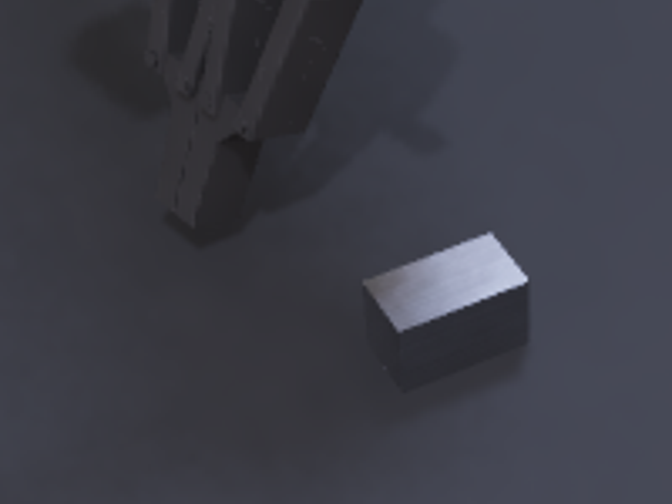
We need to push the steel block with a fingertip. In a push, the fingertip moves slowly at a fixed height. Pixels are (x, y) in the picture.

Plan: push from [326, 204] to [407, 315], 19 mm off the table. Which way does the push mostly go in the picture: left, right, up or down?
down

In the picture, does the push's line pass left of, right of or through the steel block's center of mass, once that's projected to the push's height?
Left of it

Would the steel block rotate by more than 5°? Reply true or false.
true
